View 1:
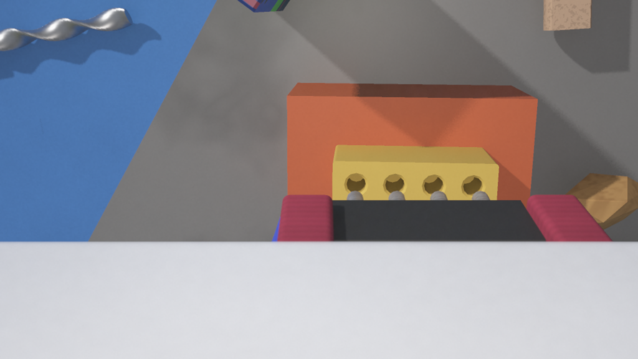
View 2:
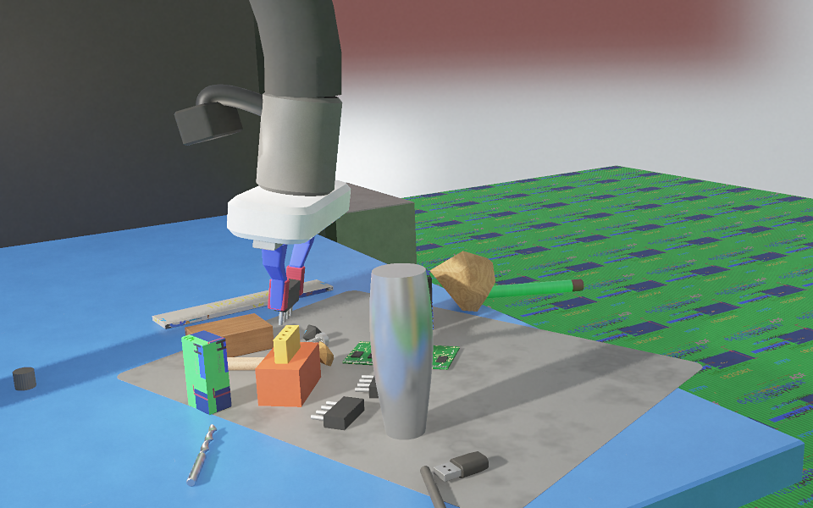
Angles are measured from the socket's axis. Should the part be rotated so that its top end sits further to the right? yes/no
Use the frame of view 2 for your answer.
no
